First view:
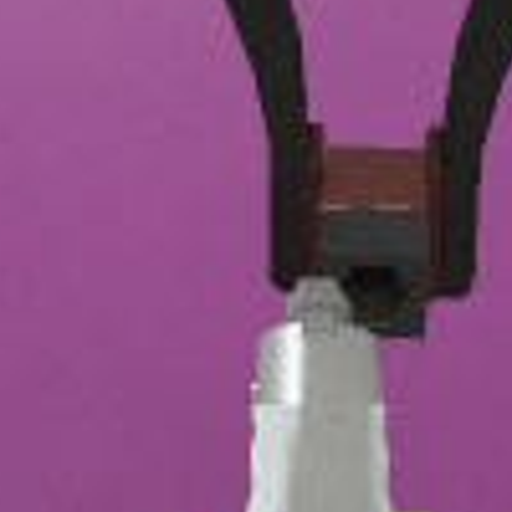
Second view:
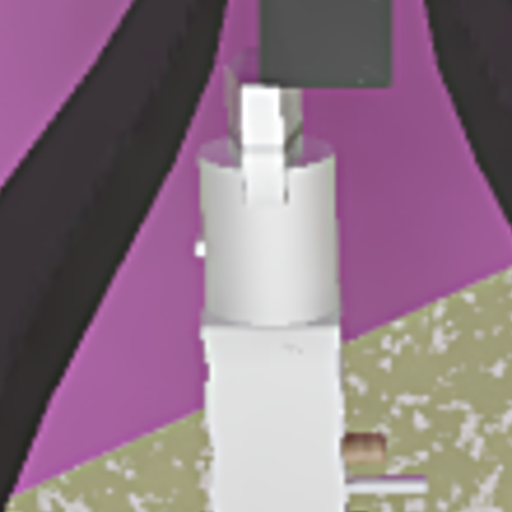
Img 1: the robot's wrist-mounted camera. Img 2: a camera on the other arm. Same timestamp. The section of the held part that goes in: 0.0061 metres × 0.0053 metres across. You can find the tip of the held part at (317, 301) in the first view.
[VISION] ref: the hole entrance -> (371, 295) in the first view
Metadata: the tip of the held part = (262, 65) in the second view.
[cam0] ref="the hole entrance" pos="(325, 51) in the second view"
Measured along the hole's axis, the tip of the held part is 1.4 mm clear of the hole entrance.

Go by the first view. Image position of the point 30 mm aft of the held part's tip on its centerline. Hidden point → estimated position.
(319, 478)

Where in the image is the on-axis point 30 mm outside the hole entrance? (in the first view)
(370, 468)

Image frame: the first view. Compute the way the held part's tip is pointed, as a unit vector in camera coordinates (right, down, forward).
[0.05, -0.31, 0.95]

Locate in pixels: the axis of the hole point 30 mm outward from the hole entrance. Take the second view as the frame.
(325, 368)

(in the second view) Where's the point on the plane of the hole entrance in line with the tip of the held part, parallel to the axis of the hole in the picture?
(262, 50)

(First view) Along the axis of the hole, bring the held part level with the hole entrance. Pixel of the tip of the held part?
(318, 294)

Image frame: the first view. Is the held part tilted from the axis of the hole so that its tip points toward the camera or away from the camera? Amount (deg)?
0°

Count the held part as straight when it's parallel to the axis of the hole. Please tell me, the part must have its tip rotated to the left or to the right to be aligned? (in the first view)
To the right.

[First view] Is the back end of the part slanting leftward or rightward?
It slants rightward.
